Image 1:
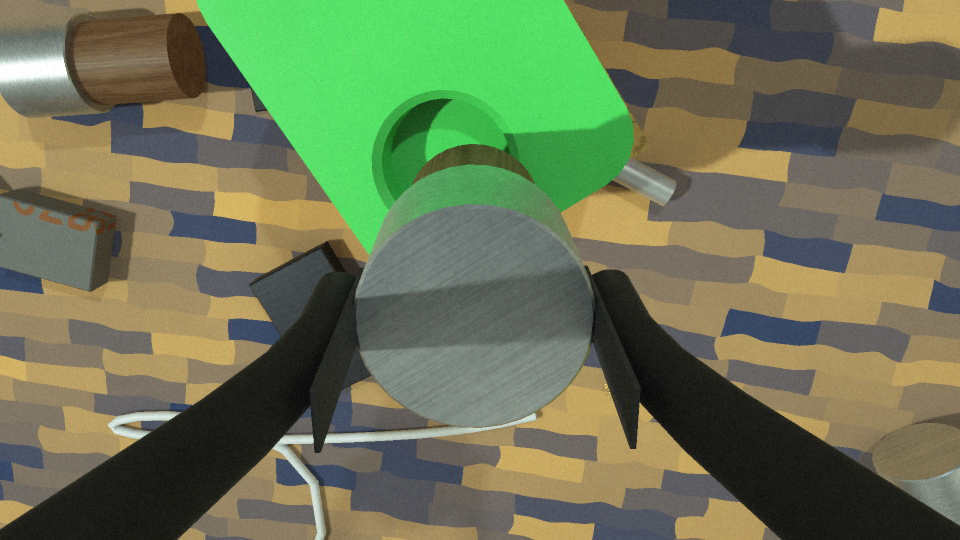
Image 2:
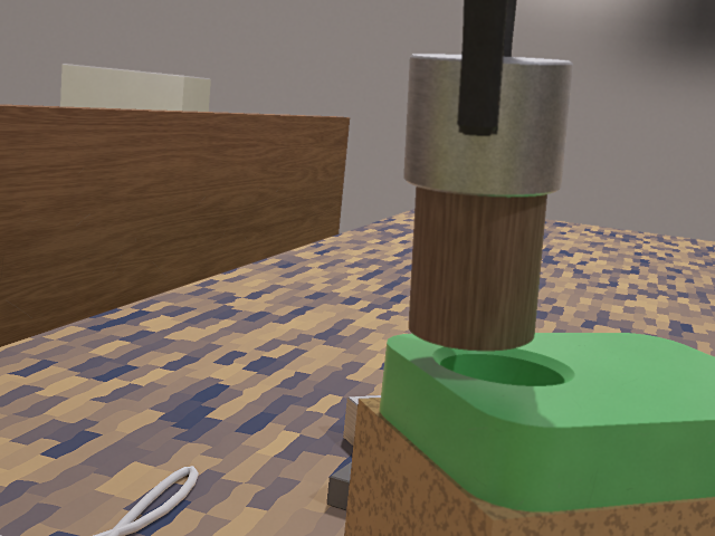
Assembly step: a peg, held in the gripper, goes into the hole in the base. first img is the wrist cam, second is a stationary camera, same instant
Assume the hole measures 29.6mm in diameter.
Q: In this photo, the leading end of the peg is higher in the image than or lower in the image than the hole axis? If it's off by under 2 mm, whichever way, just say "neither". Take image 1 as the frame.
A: Lower
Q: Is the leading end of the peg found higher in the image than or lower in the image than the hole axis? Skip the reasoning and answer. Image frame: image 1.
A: Lower
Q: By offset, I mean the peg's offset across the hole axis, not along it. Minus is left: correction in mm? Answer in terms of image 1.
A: -7.1 mm
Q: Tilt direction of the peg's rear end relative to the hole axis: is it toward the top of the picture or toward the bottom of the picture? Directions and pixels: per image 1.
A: Down
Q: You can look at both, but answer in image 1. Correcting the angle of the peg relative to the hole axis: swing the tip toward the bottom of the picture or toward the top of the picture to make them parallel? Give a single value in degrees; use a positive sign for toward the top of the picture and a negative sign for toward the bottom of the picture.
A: -2.6
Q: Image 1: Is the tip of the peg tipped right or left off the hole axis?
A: Left
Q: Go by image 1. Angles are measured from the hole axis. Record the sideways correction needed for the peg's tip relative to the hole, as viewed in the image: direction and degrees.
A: Right, 4.7°
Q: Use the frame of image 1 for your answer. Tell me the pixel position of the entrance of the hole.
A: (445, 166)
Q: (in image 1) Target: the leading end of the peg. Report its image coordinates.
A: (473, 210)
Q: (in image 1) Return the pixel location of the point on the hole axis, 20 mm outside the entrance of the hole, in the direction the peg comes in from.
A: (433, 182)
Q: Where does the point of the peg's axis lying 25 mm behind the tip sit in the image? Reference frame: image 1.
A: (474, 245)
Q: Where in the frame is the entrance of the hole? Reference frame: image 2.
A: (503, 363)
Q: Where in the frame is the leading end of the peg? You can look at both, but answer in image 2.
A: (471, 329)
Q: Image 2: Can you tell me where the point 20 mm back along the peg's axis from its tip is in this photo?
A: (477, 245)
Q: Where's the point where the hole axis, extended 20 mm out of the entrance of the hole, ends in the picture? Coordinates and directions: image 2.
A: (513, 281)
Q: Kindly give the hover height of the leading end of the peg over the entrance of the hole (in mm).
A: 8.8
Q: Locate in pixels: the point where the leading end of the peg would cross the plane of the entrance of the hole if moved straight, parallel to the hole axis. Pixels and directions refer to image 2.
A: (466, 366)
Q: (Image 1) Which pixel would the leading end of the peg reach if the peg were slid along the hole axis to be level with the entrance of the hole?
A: (476, 201)
